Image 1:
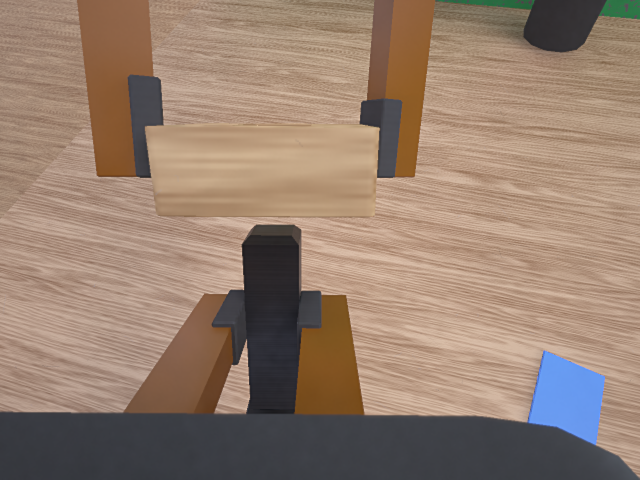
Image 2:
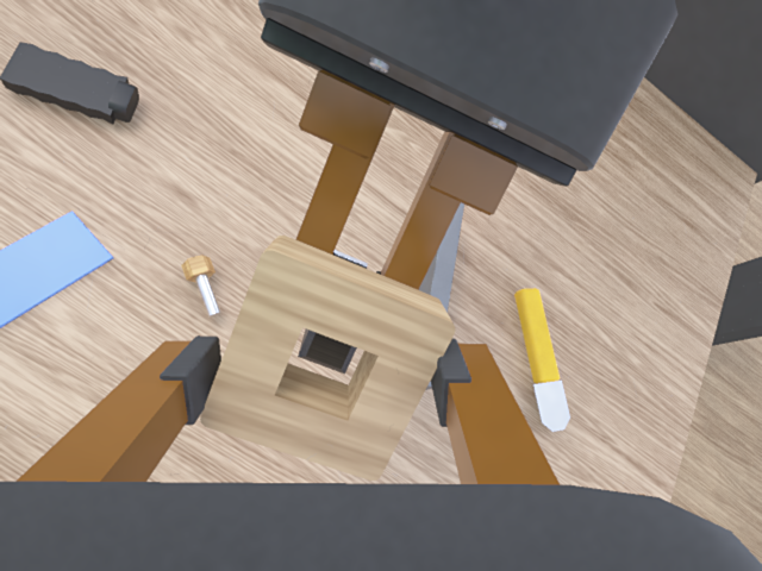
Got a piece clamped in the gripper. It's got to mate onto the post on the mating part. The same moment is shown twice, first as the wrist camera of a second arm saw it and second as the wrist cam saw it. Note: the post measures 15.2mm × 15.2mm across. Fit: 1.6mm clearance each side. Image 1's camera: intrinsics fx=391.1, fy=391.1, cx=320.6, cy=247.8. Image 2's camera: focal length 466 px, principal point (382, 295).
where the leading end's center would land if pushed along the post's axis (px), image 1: (277, 234)
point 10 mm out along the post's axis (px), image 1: (272, 194)
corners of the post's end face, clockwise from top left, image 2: (319, 323), (355, 337), (341, 369), (305, 356)
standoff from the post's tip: 10.6 mm
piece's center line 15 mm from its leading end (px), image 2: (326, 370)
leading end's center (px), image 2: (329, 344)

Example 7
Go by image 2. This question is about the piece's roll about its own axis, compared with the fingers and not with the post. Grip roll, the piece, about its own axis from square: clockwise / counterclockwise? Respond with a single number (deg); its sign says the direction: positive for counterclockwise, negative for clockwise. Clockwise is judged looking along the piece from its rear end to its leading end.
-23
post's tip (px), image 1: (273, 229)
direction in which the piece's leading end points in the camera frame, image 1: [-0.01, 0.95, 0.32]
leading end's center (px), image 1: (276, 196)
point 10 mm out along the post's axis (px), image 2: (328, 361)

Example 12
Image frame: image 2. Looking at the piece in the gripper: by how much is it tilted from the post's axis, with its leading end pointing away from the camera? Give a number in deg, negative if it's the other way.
0
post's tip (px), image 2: (330, 346)
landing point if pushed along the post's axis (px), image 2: (331, 330)
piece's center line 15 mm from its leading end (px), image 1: (274, 136)

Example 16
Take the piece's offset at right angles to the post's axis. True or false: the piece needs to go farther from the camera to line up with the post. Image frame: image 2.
True
